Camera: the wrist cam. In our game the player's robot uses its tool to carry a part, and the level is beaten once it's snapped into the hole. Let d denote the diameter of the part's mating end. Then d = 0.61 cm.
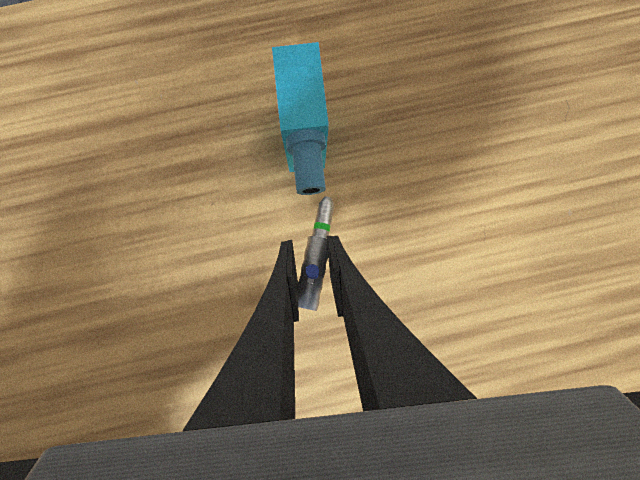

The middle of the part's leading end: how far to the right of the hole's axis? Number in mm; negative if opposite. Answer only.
5.9
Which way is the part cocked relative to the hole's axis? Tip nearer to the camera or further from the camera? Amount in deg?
further, 6°
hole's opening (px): (311, 190)
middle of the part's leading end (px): (327, 198)
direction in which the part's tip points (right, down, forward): [0.20, -0.96, 0.19]
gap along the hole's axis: 4.3 mm
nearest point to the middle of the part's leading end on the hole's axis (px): (312, 201)
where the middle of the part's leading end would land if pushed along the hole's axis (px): (326, 187)
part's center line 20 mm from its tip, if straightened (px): (334, 251)
